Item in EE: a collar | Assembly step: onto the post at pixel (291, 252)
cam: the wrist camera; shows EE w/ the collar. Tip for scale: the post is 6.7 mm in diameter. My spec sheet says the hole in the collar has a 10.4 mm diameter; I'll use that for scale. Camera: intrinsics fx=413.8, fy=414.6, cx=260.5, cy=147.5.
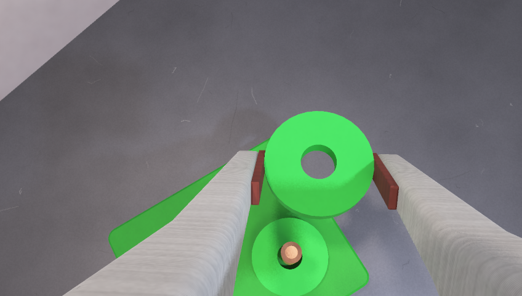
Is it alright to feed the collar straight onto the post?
Not yet. Move the collar 8.1 mm to the left and 24.7 mm toward the bottom of the picture. Then slide it straight on.
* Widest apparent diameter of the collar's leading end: 105 px
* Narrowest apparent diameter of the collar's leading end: 100 px
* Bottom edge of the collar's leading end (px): [319, 219]
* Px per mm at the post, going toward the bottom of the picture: 3.3
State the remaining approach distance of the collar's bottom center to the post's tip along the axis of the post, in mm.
Can't tell exactly from nearly end-on: probably 3 to 17 mm. A look from the side would help.
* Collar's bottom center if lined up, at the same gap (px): [292, 250]
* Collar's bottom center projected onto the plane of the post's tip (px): [314, 174]
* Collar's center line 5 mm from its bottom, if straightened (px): [318, 162]
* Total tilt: 2.0°
